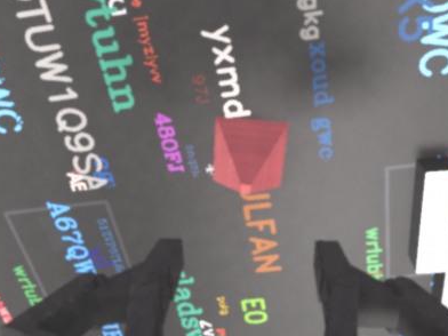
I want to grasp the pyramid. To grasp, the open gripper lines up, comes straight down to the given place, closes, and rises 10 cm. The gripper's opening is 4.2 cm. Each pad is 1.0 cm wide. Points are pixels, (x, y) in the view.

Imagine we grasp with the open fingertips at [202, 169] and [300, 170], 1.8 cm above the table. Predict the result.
It's held firmly, and lifts cleanly.
